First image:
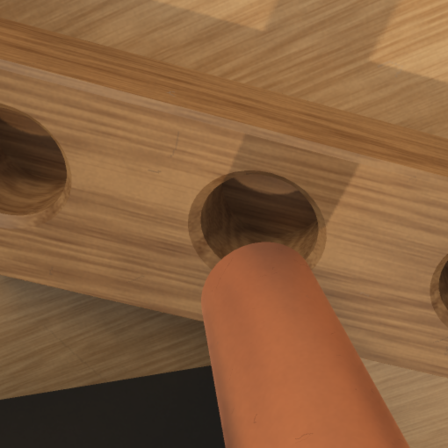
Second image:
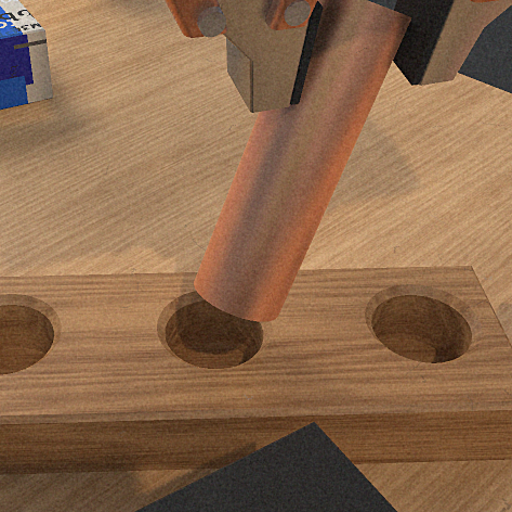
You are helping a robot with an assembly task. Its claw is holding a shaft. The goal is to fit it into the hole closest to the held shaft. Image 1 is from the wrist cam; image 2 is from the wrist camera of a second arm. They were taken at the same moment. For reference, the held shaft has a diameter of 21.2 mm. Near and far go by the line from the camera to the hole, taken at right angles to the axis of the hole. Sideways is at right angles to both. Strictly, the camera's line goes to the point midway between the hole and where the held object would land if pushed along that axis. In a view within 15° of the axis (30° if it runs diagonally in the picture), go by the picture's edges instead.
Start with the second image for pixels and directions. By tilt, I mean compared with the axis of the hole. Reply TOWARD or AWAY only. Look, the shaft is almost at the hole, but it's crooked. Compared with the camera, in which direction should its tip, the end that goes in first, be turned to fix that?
AWAY

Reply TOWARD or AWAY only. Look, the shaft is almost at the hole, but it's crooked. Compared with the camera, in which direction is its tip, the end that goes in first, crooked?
TOWARD

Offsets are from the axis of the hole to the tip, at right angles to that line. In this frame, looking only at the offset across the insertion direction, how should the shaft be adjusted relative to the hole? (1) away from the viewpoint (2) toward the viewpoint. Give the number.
1

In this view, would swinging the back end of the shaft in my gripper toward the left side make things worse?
No

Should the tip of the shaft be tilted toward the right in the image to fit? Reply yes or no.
yes

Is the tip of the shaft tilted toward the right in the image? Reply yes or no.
no

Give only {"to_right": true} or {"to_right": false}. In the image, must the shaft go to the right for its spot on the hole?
{"to_right": false}

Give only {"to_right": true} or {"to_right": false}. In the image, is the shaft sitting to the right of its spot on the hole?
{"to_right": true}
